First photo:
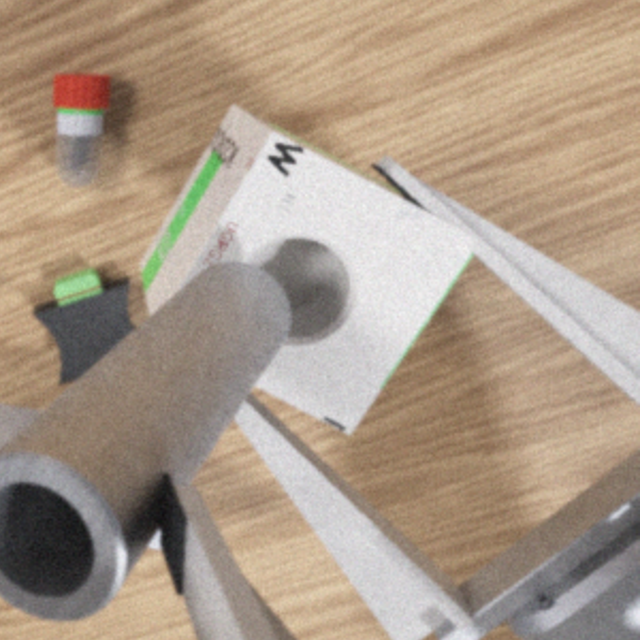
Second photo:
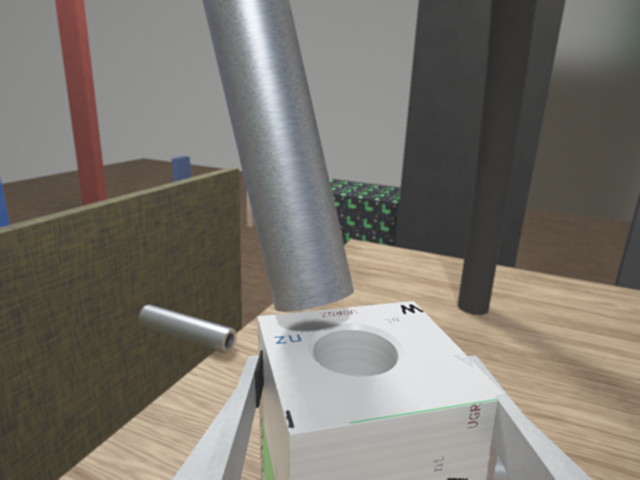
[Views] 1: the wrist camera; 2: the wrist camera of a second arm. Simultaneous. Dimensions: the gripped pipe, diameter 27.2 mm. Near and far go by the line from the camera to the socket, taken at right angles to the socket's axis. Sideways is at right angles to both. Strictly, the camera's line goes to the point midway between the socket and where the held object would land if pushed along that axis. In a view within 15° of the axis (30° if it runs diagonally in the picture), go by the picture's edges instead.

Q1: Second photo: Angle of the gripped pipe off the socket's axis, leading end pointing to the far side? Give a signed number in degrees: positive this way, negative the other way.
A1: -15
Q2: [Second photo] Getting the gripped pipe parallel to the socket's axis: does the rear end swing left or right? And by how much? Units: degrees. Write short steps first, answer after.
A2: Leading end at (314, 299)
50 mm back along its center line: (280, 152)
If it were straight, that would be at (318, 148)
The difference has a component of 41.6 px left
At about 3.18 px/mm, that's 41.6 / 3.18 = 13.1 mm
Its rear end leans asin(13.1 / 50) = 15° that way, so its leading end points right
Answer: Right, 15°
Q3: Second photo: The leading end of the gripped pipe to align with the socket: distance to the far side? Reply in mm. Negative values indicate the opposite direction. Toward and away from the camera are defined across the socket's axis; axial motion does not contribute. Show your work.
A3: The second photo: leading end at (314, 299), socket at (355, 347)
The first photo: leading end at (235, 313), socket at (296, 290)
Let g be the gap along the axis, d the offset away from the second photo's camera, and s the offset to the right in the second photo
s ≈ -14.2 mm
In the second photo it looks 14.5 mm out along the axis: 0.85 g + 0.53 d + 0.03 s = 14.5
In the first photo it looks -3.3 mm out along the axis: 0.33 g - 0.93 d - 0.14 s = -3.3
Solving: g = 11.5 mm, d = 9.8 mm
Answer: -9.8
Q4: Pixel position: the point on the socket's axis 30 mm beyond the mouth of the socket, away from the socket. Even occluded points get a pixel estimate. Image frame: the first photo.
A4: (322, 326)
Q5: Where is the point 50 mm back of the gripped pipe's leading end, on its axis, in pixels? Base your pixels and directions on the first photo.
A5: (178, 378)
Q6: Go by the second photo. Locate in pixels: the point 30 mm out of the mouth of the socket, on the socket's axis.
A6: (361, 260)
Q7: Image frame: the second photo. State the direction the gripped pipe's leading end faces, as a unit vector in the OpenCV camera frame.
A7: [0.22, 0.97, 0.06]
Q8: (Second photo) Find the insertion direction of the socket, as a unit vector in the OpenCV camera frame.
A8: [-0.03, 0.94, 0.33]
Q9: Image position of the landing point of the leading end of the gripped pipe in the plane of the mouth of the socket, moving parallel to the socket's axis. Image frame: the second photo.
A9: (313, 329)
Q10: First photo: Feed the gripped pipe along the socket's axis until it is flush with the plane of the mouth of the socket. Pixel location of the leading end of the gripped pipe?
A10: (229, 300)
